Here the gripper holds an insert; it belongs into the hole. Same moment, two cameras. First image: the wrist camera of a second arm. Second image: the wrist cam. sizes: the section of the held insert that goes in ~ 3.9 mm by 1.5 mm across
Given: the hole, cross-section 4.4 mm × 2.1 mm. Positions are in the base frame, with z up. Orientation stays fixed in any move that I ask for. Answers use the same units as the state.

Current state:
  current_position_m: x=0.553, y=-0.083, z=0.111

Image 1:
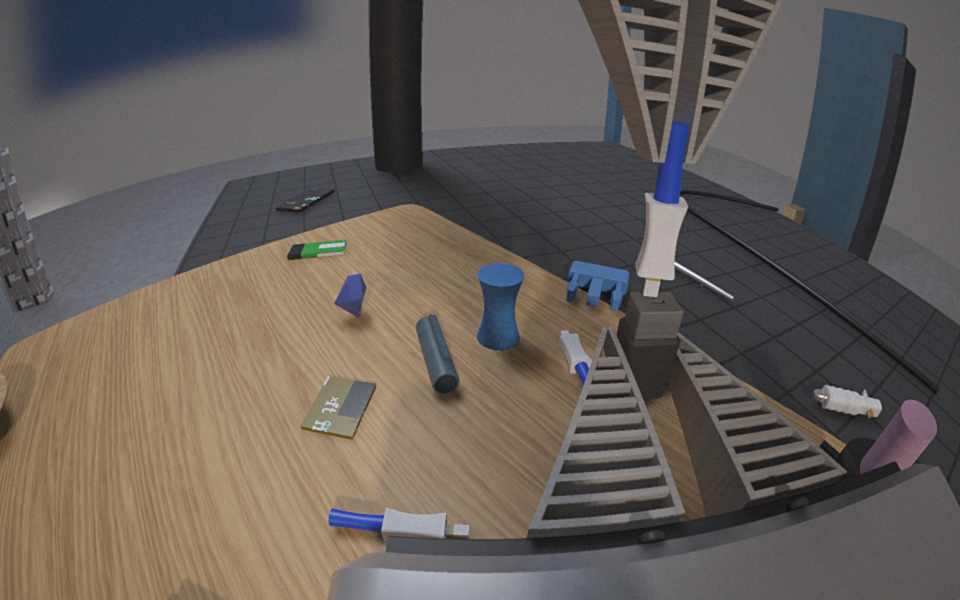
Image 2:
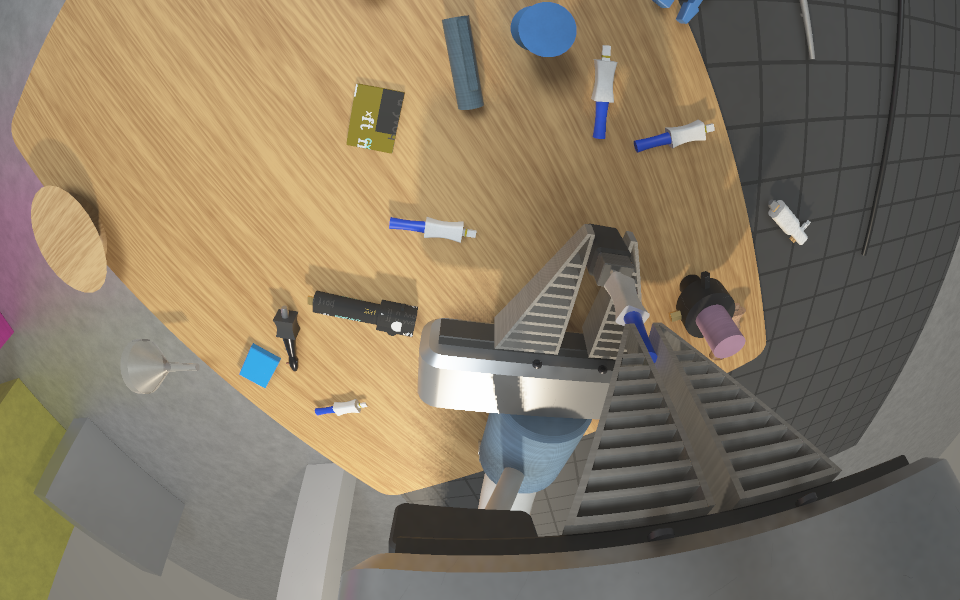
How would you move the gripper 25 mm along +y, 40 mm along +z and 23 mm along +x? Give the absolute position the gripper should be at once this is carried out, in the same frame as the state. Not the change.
x=0.576, y=-0.058, z=0.151
